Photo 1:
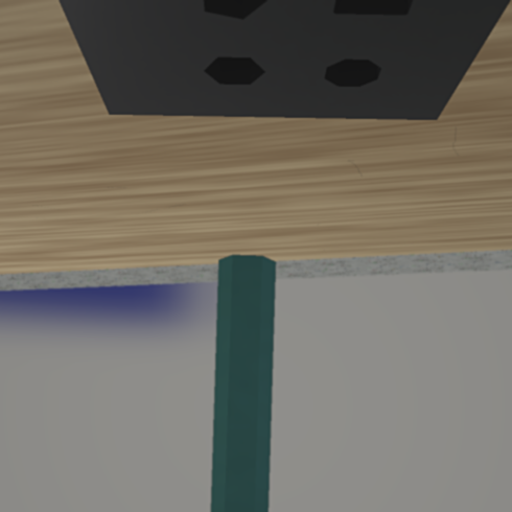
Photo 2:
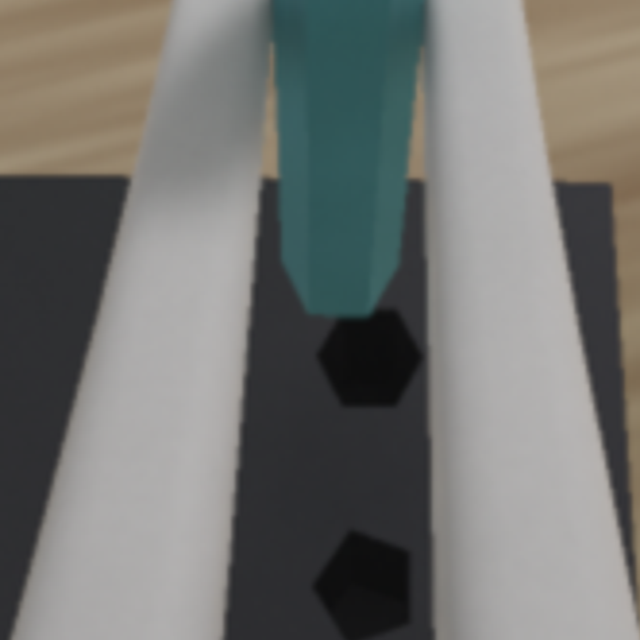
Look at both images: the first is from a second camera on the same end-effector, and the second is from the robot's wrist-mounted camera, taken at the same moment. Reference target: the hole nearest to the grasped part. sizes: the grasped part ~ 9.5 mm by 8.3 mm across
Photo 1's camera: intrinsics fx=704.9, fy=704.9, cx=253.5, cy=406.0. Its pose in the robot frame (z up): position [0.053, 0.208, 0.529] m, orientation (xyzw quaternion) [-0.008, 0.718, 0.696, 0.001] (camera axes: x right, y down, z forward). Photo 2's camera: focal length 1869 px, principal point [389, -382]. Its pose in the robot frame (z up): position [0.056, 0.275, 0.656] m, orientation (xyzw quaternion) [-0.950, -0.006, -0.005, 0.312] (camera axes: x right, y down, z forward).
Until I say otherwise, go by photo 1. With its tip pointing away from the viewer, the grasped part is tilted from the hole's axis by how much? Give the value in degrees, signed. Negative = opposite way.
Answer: -1
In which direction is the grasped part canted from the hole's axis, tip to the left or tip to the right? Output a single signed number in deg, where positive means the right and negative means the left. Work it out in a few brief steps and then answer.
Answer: Tip at [247, 260]
30 mm back along its center line: [241, 442]
If it were straight, that would be at [244, 442]
The difference has a component of 3.1 px to the left
At about 6.1 px/mm, that's 3.1 / 6.1 = 0.5 mm
Its tail end leans asin(0.5 / 30) = 1° that way, so its tip points to the right
Answer: +1
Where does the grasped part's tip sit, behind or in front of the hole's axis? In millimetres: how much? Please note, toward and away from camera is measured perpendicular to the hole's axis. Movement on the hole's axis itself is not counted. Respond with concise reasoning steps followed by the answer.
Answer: Photo 1: tip at [247, 260], hole at [234, 71]
Photo 2: tip at [340, 263], hole at [369, 356]
Let g be the gap along the axis, d the offset away from photo 1's camera, and s the offset to the right in photo 1
s ≈ 2.5 mm
In photo 1 it looks 28.1 mm out along the axis: 0.89 g + 0.46 d = 28.1
In photo 2 it looks 7.0 mm out along the axis: 0.26 g + 0.97 d + 0.01 s = 7.0
Solving: g = 32.3 mm, d = -1.5 mm
Answer: in front, 1.5 mm
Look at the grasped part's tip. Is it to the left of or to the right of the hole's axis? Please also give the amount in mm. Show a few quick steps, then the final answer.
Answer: Tip at [247, 260], hole at [234, 71]
Gap along the axis ≈ 32.3 mm
Pushed straight in, it lands at [249, 67]
Its miss has a component of 15.2 px to the right
Scale that way ≈ 5.98 px/mm
Offset = 15.2 / 5.98 = 2.5 mm
Answer: right, 2.5 mm
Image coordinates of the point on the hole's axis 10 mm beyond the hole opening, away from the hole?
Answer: [233, 130]
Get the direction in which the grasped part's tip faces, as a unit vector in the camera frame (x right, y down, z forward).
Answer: [0.03, -1.00, 0.01]
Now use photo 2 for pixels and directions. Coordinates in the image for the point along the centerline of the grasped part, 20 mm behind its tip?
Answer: [343, 173]
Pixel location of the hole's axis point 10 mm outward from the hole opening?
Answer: [370, 326]
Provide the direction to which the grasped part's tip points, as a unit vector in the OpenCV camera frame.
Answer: [-0.03, 0.61, 0.80]
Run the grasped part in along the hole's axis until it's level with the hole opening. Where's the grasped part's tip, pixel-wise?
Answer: [342, 371]
